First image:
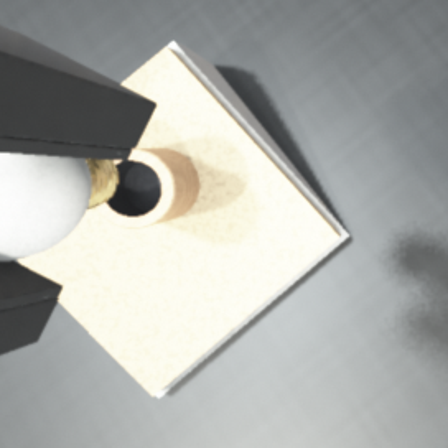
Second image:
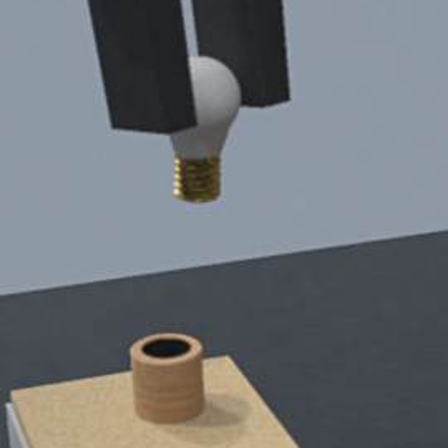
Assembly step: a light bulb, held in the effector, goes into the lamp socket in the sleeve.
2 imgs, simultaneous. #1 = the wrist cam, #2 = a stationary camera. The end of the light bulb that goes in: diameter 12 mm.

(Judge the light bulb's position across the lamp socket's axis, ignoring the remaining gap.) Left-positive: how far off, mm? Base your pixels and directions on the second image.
-9.9 mm

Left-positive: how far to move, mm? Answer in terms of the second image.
9.9 mm

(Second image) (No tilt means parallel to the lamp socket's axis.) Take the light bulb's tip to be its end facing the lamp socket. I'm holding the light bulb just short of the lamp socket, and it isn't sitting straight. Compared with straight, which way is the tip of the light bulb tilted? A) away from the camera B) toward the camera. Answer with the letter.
A

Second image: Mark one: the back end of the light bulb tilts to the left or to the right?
right

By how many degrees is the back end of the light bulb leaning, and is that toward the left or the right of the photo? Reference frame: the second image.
3°, toward the right.
